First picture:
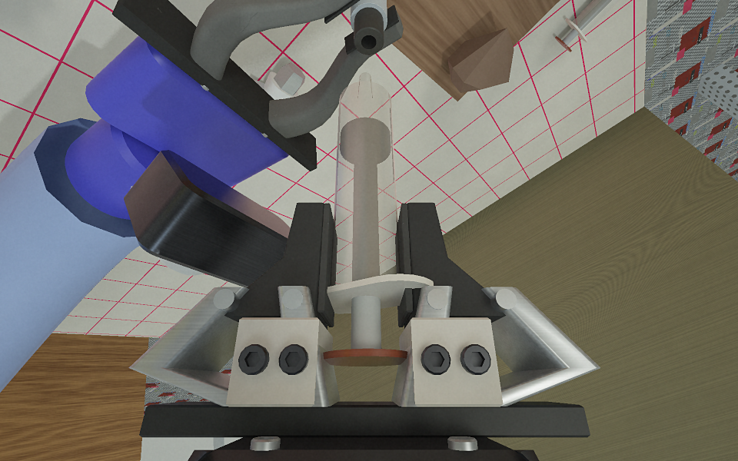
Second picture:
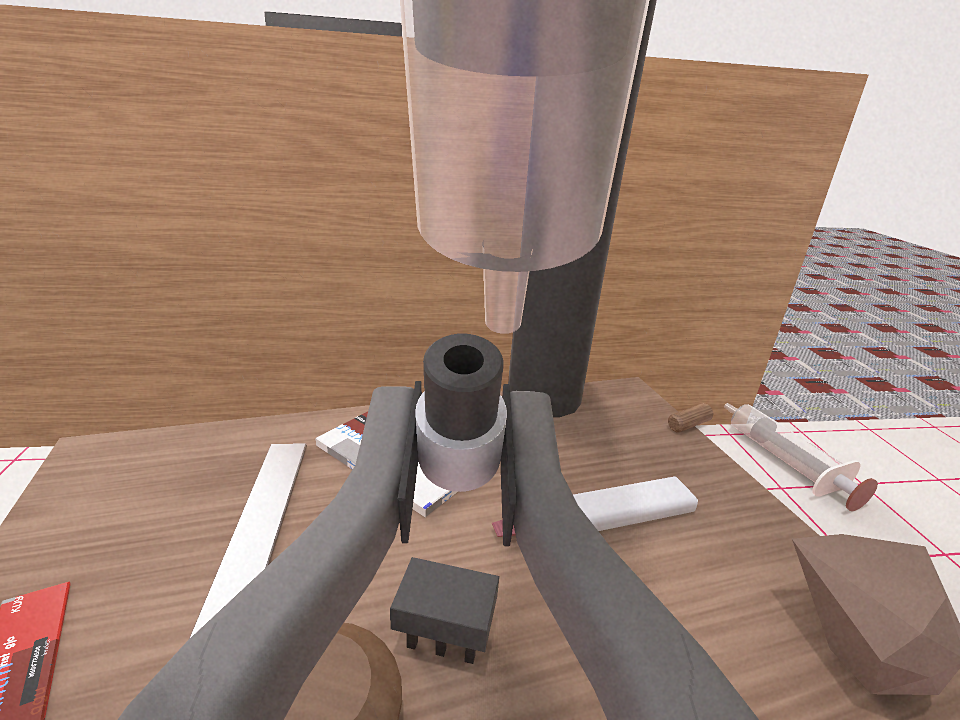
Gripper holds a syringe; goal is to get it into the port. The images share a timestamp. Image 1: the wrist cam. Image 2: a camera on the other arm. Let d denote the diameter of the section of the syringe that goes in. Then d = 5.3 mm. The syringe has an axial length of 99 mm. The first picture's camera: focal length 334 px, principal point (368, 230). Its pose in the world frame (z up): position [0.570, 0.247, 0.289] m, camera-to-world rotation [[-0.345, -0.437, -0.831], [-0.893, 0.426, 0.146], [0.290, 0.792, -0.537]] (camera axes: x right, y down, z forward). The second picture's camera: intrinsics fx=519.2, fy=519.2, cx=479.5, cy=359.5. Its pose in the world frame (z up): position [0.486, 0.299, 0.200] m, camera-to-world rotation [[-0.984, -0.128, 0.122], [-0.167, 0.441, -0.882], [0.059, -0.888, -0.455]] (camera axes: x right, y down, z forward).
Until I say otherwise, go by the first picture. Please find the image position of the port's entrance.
(368, 42)
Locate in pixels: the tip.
(365, 77)
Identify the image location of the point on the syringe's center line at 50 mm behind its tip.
(365, 188)
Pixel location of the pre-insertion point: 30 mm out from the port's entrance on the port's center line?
(368, 103)
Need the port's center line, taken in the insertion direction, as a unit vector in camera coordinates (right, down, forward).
[0.00, -0.91, 0.42]
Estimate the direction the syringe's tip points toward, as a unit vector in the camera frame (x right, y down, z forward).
[-0.01, -0.89, 0.46]
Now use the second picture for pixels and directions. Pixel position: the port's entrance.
(463, 359)
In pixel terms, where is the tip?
(503, 321)
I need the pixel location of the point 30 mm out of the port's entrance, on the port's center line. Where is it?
(472, 147)
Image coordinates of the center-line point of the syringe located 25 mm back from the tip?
(516, 97)
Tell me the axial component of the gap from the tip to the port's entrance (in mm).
11.1 mm
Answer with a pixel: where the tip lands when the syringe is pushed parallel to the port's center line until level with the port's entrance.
(496, 383)
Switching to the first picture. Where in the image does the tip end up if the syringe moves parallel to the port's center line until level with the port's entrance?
(365, 56)
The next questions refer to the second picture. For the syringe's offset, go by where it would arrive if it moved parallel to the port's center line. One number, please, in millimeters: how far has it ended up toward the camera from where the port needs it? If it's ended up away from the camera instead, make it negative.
+3.9 mm
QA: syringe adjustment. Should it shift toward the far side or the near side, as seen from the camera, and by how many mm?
Far side, 3.9 mm
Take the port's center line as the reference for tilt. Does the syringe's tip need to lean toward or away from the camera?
It needs to lean away from the camera.
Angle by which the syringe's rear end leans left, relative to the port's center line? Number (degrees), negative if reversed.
+2
